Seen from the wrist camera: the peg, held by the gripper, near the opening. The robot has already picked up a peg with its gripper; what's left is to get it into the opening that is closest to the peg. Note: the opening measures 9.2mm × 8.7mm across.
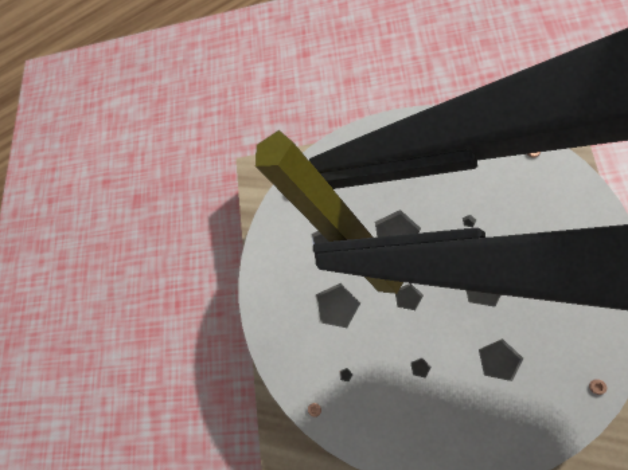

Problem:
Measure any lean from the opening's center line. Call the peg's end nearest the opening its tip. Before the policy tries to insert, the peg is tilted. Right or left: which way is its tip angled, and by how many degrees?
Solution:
Right, 18 degrees
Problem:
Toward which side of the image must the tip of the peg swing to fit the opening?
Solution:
Left
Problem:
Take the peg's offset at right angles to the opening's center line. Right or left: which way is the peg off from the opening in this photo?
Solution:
It's off to the left.
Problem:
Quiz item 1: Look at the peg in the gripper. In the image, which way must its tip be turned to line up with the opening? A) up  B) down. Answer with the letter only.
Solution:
A
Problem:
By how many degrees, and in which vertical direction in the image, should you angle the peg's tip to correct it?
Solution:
13° up
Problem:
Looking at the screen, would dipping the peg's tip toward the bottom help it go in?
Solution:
No
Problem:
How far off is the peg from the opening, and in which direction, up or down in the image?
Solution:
4 mm down
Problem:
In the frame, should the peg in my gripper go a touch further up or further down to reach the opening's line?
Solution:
up
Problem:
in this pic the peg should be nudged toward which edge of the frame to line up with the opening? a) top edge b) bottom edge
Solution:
a
